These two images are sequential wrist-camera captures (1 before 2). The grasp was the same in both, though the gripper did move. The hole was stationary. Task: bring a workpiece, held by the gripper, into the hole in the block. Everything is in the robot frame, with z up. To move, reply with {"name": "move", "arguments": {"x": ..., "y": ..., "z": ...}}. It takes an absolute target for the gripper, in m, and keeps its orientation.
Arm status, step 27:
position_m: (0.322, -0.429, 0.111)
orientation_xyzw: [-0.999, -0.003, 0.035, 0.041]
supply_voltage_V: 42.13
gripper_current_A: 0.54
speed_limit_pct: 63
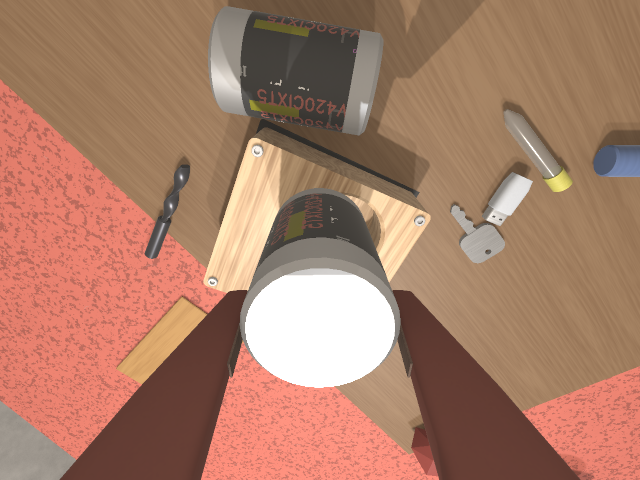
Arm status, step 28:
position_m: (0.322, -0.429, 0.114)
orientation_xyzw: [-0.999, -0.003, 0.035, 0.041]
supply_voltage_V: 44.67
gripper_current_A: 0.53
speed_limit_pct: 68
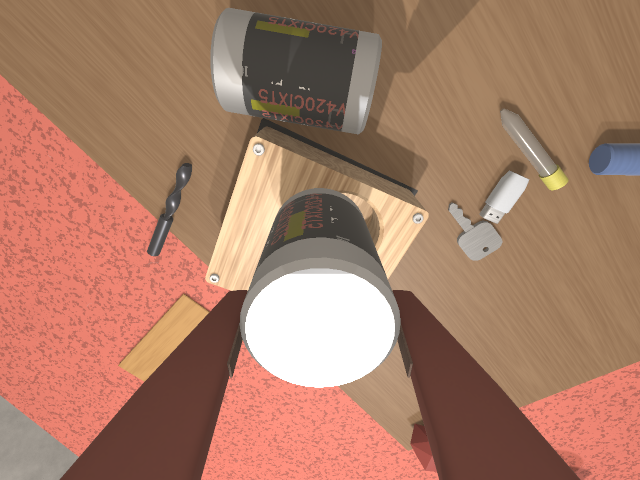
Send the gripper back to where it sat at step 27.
{"name": "move", "arguments": {"x": 0.322, "y": -0.429, "z": 0.111}}
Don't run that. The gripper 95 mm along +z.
{"name": "move", "arguments": {"x": 0.322, "y": -0.429, "z": 0.209}}
